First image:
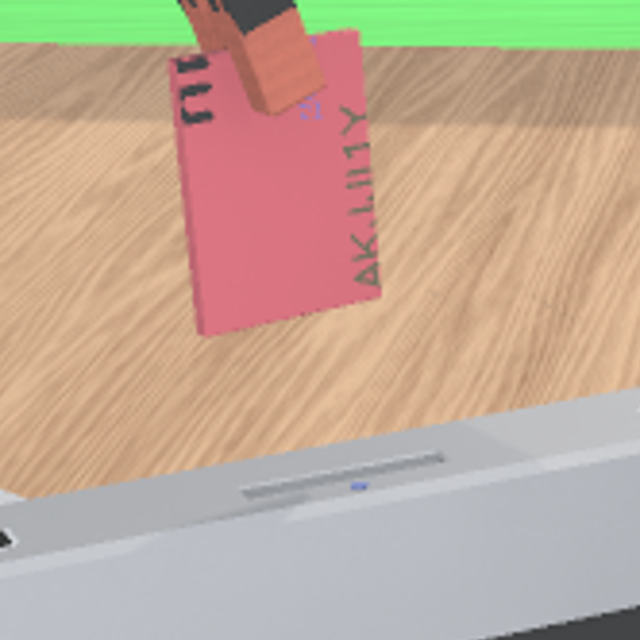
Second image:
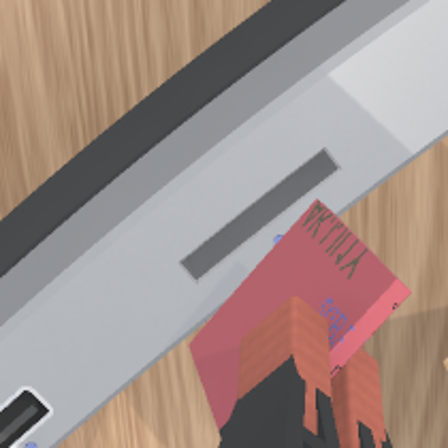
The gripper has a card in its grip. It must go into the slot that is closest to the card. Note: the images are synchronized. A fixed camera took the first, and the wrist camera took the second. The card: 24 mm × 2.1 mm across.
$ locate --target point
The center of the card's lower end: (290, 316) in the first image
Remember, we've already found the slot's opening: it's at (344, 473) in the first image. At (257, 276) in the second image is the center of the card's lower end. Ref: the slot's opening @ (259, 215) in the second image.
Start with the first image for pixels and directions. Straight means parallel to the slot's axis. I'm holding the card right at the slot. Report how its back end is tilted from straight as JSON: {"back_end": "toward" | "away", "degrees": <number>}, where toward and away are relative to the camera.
{"back_end": "away", "degrees": 3}
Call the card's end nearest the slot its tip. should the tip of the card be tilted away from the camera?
yes
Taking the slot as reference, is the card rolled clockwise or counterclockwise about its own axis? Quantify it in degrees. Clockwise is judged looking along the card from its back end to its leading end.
counterclockwise, 11°
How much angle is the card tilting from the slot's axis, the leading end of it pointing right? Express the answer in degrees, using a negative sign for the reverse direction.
1
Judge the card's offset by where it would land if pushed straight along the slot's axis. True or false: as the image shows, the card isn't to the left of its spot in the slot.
False
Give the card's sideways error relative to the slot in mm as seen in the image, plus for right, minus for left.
-5.1 mm
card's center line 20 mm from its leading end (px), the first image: (275, 148)
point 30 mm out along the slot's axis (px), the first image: (328, 234)
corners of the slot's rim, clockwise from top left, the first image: (239, 487), (436, 450), (447, 460), (249, 497)
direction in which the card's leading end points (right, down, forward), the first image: [0.05, 0.92, 0.38]
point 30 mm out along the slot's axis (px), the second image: (317, 289)
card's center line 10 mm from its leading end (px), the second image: (273, 303)
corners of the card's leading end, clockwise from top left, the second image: (316, 197), (329, 208), (200, 353), (188, 344)
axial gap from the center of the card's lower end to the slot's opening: 20.3 mm
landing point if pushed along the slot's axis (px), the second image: (226, 227)
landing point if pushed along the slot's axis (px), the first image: (302, 476)
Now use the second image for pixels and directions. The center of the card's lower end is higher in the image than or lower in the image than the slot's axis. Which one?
lower
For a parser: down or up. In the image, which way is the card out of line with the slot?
down
